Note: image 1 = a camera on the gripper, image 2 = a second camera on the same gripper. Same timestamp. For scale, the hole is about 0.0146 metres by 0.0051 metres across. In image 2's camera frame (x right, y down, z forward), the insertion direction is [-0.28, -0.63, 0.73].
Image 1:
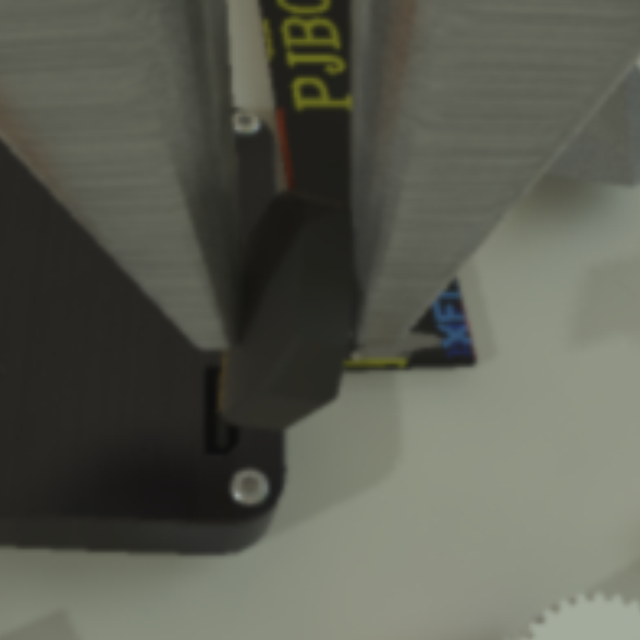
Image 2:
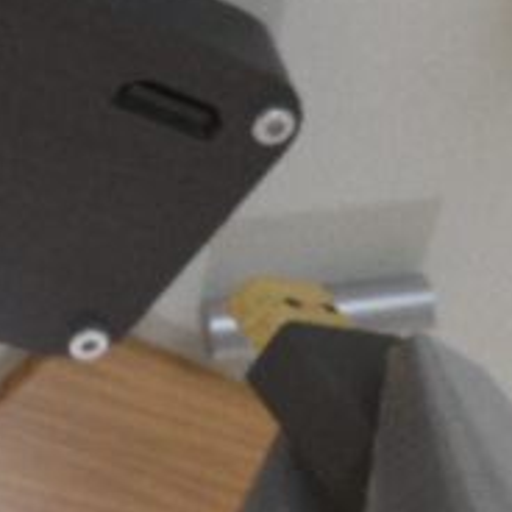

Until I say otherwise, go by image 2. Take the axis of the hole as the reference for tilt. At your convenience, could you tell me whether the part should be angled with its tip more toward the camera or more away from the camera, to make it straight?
Away
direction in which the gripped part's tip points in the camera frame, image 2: [-0.55, -0.57, 0.61]
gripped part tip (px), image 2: (276, 294)
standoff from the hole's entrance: 27.1 mm
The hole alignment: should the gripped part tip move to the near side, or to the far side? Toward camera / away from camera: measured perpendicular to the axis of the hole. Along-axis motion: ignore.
near side
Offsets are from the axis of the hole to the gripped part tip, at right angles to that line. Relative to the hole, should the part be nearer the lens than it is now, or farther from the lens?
Nearer
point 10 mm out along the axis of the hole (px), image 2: (190, 166)
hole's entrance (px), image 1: (222, 409)
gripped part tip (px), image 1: (241, 356)
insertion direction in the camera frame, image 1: [-0.13, 0.50, 0.86]
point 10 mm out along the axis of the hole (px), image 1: (228, 376)
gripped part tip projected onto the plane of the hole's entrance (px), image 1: (222, 451)
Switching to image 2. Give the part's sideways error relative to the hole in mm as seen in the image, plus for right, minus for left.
+4.2 mm
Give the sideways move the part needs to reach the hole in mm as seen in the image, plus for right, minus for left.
-4.2 mm
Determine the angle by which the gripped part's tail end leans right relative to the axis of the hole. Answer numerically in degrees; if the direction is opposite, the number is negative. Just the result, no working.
+16
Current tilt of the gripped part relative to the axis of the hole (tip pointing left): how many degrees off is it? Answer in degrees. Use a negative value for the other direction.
+16
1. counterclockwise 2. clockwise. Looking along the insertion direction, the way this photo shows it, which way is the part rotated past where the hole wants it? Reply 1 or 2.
2
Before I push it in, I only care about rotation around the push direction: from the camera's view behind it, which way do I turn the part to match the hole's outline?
Counterclockwise
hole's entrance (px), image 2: (171, 108)
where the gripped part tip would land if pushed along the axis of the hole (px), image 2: (215, 126)
